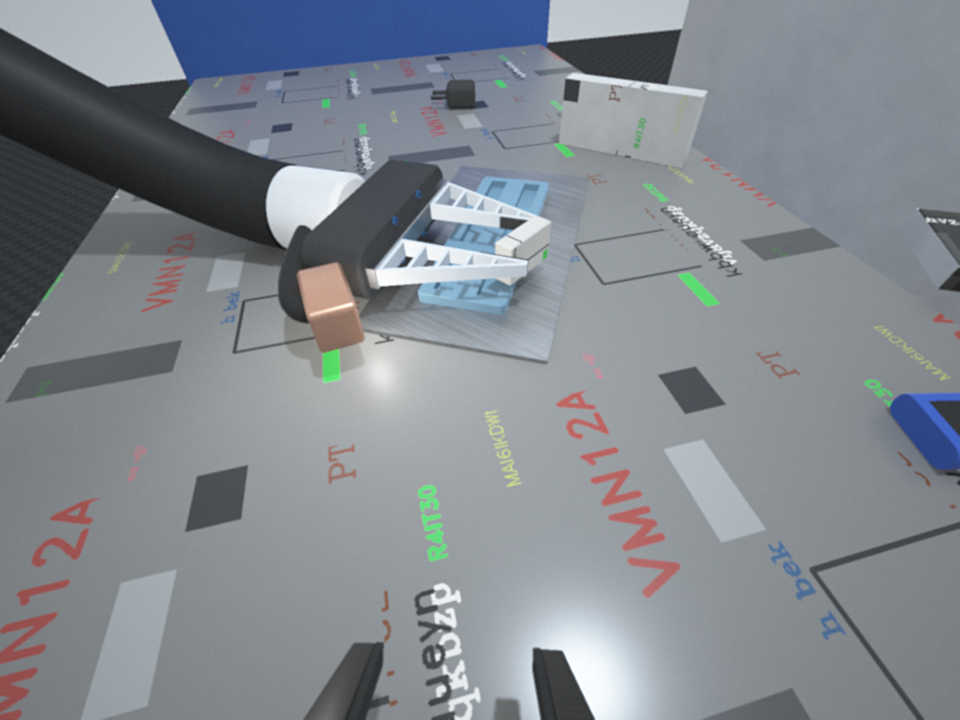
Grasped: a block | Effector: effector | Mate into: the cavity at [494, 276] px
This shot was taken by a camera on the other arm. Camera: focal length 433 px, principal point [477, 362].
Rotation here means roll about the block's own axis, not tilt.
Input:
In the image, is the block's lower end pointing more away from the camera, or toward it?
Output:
Away
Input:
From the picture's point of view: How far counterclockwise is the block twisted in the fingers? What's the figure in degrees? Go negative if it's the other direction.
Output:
-23
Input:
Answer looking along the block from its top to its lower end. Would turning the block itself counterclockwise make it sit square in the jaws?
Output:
Yes
